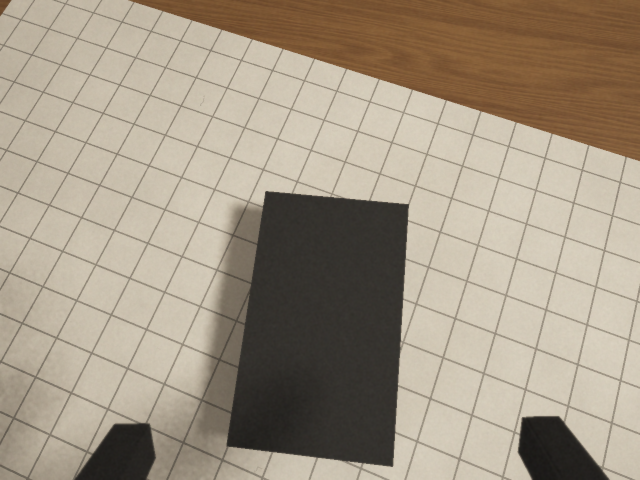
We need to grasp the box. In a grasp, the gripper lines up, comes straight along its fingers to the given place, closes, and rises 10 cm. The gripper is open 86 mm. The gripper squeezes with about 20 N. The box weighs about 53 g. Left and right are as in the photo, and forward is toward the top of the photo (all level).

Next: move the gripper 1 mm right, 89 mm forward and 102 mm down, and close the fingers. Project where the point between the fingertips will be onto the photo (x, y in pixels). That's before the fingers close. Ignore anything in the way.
(334, 220)

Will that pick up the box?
Yes.

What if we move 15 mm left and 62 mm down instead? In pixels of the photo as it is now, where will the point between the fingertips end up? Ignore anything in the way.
(293, 419)

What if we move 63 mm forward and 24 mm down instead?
(332, 217)

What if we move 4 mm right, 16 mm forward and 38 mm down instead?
(347, 372)

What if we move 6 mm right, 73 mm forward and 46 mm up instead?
(363, 40)

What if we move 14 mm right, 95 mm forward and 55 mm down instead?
(367, 169)

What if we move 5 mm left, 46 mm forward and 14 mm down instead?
(317, 260)
